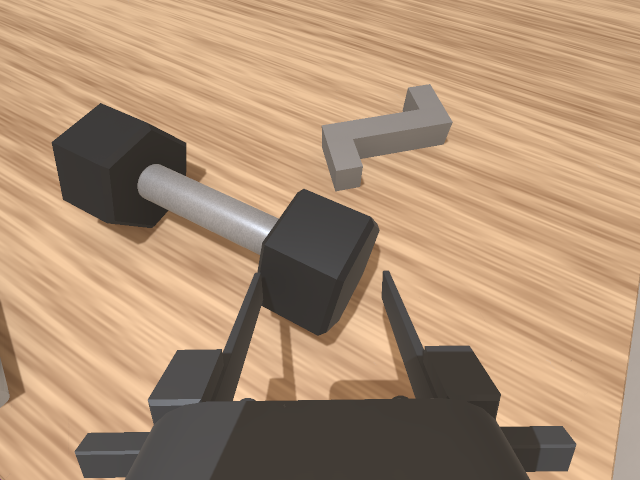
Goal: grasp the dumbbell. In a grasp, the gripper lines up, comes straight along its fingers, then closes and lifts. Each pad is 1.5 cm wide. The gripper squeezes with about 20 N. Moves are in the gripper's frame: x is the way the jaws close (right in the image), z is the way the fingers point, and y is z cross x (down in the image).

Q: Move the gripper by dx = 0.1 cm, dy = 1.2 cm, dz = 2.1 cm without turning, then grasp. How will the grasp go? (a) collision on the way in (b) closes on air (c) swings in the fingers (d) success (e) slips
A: a

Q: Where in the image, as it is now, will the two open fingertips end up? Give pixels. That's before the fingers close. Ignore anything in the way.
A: (271, 286) and (375, 284)

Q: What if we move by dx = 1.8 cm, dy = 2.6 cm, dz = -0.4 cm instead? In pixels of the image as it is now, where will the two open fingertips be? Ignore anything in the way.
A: (301, 334) and (417, 332)

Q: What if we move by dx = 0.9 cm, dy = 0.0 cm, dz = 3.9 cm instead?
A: (287, 254) and (384, 252)
